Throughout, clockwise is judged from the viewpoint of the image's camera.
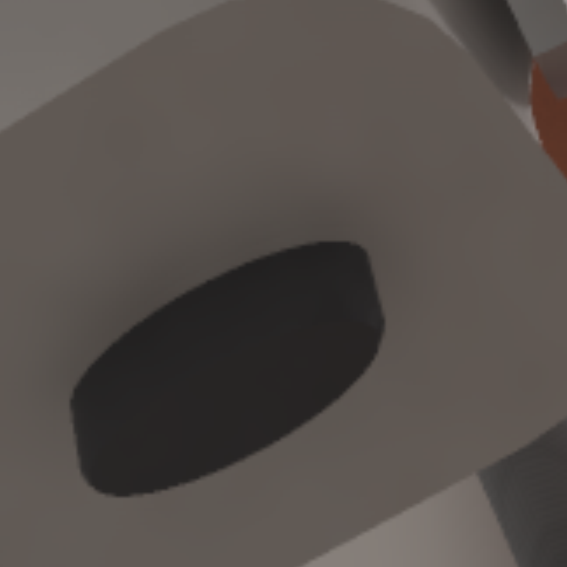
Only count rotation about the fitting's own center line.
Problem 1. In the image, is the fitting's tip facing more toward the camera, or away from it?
Toward
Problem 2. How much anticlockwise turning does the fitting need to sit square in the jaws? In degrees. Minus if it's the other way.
-8
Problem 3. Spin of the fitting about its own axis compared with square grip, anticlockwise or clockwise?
Anticlockwise
